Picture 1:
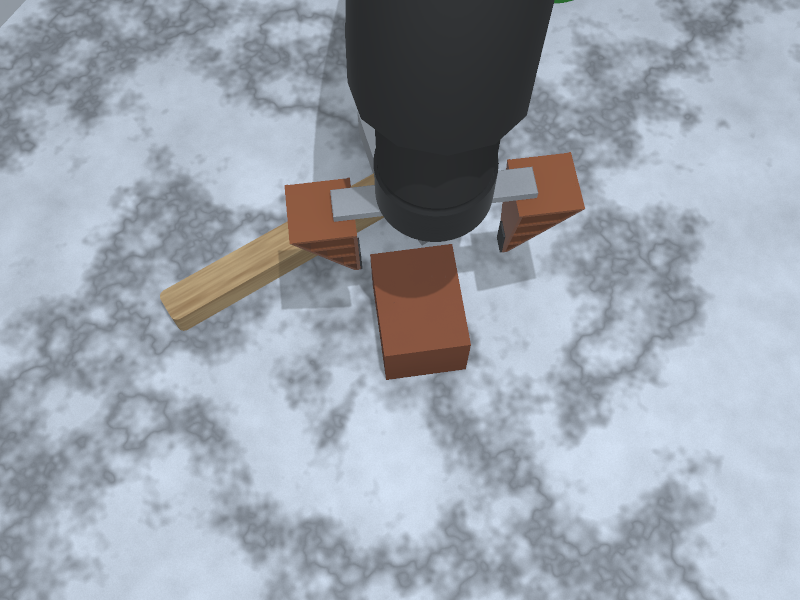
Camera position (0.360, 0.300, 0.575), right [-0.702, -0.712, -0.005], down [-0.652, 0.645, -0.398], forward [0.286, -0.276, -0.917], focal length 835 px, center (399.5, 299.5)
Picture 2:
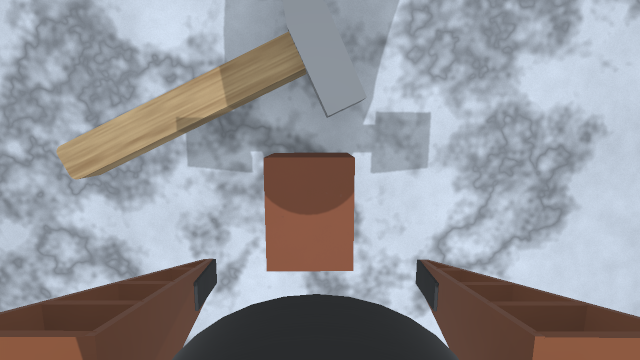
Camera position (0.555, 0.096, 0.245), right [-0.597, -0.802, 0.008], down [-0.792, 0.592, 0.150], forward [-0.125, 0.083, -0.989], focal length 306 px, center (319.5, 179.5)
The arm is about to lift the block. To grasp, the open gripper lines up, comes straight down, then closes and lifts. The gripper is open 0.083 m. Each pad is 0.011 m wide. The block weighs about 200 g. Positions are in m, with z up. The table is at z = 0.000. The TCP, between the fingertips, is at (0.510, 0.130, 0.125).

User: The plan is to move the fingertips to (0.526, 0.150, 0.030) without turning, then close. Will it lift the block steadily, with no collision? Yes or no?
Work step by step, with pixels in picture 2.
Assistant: Open fingertips: (224, 211) and (339, 211)
Their height above the table: 0.030 m
Way in: a finger hits the block at (343, 212).
Answer: No

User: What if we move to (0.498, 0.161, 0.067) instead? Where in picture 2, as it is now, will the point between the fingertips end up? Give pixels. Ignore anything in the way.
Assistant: (289, 271)

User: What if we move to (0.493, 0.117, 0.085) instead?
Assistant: (354, 247)
